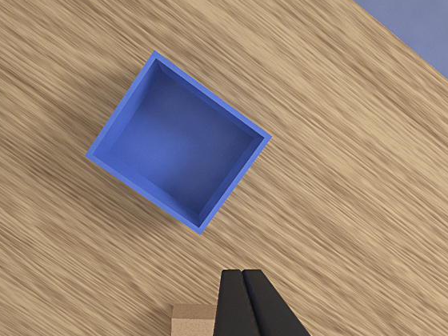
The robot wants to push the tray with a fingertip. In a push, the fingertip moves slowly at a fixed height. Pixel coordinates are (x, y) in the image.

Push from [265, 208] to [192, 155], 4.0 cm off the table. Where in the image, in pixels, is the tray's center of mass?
[180, 145]

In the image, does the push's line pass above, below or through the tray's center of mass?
Through it

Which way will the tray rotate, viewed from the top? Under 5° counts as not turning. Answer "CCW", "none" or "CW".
none
